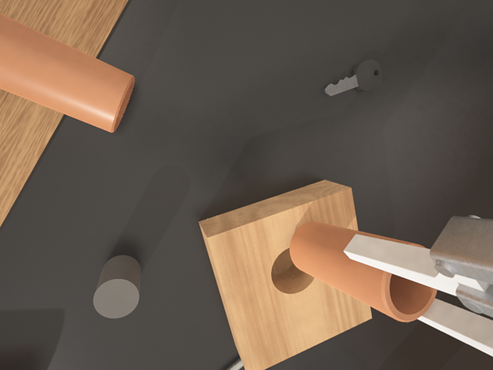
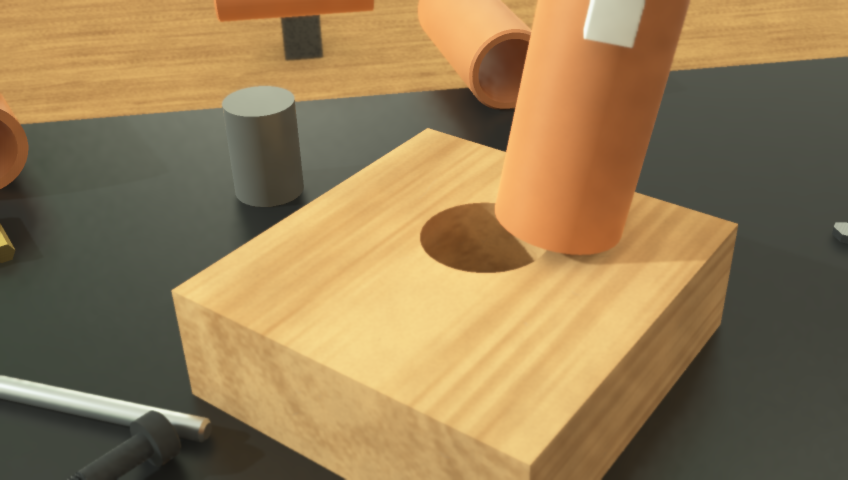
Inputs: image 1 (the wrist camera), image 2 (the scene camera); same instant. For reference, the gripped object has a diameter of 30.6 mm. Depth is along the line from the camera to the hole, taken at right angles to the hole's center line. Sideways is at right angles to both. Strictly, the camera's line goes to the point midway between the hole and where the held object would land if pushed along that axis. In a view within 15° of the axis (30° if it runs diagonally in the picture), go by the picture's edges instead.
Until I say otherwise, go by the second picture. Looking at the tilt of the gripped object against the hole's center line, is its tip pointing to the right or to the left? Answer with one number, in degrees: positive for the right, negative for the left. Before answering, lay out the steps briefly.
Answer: Tip at (558, 219)
30 mm back along its center line: (587, 103)
If it were straight, that would be at (565, 103)
The difference has a component of 22.6 px to the right
At about 4.58 px/mm, that's 22.6 / 4.58 = 4.9 mm
Its back end leans asin(4.9 / 30) = 9° that way, so its tip points to the left
So: -9
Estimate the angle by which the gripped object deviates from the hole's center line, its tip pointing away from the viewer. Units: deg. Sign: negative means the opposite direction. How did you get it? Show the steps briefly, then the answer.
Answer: Tip at (558, 219)
30 mm back along its center line: (587, 103)
If it were straight, that would be at (565, 103)
The difference has a component of 2.8 px away from the viewer
At about 1.95 px/mm, that's 2.8 / 1.95 = 1.4 mm
Its back end leans asin(1.4 / 30) = 3° that way, so its tip points toward the viewer
So: -3
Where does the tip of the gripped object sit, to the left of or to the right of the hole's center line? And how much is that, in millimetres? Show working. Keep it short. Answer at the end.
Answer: Tip at (558, 219), hole at (484, 236)
Gap along the axis ≈ 2.8 mm
Pushed straight in, it lands at (557, 229)
Its miss has a component of 72.6 px to the right
Scale that way ≈ 4.23 px/mm
Offset = 72.6 / 4.23 = 17.2 mm
So: right, 17.2 mm
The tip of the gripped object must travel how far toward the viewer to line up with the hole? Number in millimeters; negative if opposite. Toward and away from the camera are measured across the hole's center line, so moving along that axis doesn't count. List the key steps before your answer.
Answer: The second picture: tip at (558, 219), hole at (484, 236)
The first picture: tip at (312, 246), hole at (294, 270)
Let g be the gap along the axis, d the offset away from the second picture's camera, and s the offset to the right in the second picture
s ≈ 17.2 mm
In the second picture it looks 4.0 mm out along the axis: 0.84 g + 0.54 d - 0.02 s = 4.0
In the first picture it looks -1.9 mm out along the axis: 0.59 g - 0.8 d - 0.02 s = -1.9
Solving: g = 2.7 mm, d = 3.9 mm
So: 3.9
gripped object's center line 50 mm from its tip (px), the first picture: (376, 270)
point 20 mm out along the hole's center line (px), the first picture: (311, 286)
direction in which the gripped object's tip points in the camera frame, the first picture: [-0.37, -0.02, 0.93]
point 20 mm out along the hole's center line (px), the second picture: (485, 161)
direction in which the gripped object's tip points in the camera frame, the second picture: [-0.15, 0.84, 0.52]
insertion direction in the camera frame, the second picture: [0.02, 0.83, 0.55]
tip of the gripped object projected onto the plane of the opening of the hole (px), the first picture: (309, 245)
